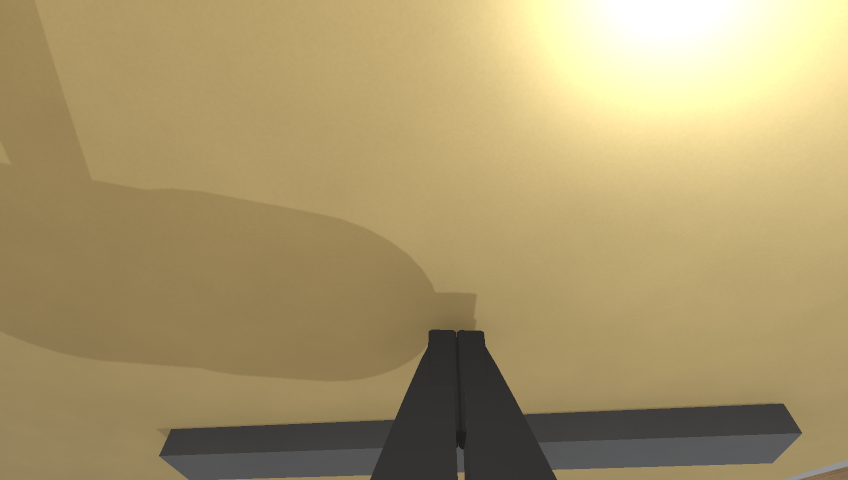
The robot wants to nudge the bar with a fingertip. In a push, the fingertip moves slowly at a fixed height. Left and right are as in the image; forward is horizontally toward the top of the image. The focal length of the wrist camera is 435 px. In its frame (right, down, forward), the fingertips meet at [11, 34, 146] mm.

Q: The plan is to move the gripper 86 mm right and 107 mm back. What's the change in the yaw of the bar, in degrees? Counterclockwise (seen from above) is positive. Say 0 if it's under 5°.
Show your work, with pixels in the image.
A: The push goes from [455, 340] to [618, 471].
In the image, it goes mostly right.
The center of mass is at [459, 445].
The push's line passes above the center of mass.
Pushing right, above the center of mass, turns it clockwise.
Answer: -22
